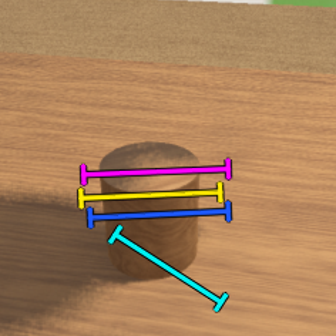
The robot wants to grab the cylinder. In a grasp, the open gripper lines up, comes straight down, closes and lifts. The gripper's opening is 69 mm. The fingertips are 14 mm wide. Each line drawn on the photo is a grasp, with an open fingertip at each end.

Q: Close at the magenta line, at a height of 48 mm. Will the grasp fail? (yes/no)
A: no
